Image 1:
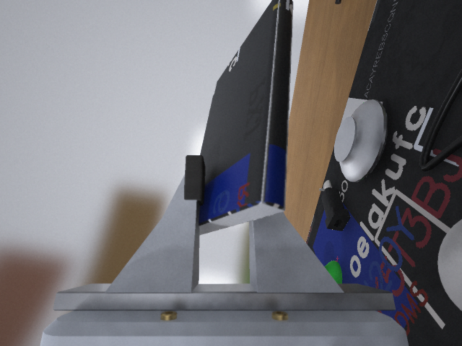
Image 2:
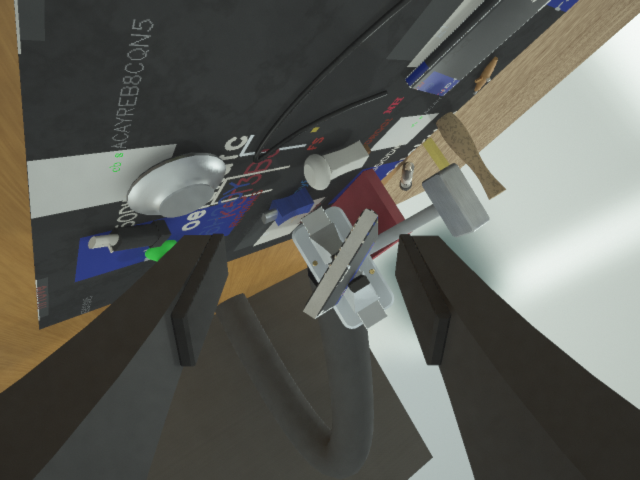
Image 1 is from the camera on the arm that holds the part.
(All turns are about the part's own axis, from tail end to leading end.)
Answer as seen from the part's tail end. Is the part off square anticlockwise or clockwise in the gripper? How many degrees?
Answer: clockwise, 28 degrees
